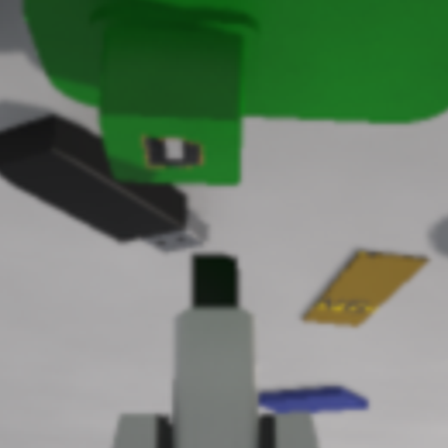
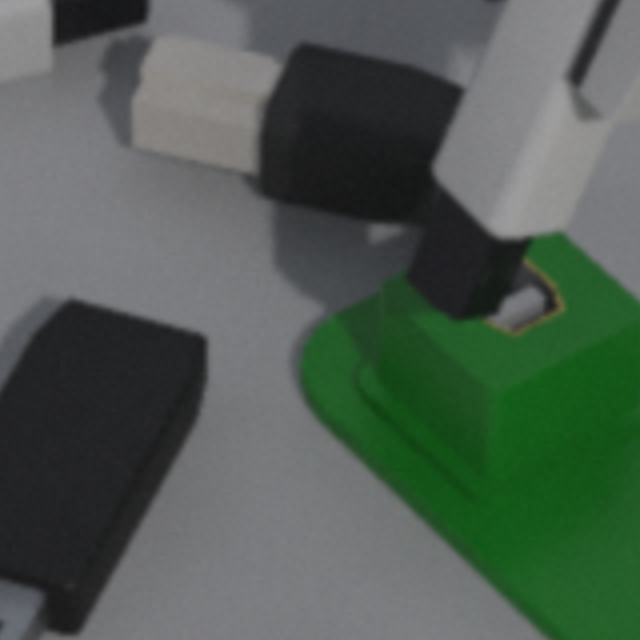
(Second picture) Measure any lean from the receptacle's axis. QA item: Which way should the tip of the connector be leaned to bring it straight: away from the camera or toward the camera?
The tip should be leaned 12° away from the camera.
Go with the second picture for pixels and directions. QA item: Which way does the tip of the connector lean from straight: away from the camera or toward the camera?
The tip leans 12° toward the camera.
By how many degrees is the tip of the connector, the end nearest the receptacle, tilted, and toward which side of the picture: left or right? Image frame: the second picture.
18° to the left
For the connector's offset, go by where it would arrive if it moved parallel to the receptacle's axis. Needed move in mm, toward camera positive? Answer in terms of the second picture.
-14 mm
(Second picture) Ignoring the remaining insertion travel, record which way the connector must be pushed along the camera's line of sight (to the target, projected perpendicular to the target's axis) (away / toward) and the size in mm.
Away, 14 mm
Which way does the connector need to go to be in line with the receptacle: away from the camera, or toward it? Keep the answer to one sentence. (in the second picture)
It needs to go away from the camera.
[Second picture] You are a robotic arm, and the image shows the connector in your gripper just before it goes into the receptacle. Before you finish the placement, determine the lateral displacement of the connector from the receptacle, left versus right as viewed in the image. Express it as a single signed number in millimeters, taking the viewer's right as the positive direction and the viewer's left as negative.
-6 mm
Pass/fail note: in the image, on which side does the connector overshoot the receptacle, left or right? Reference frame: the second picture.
Left
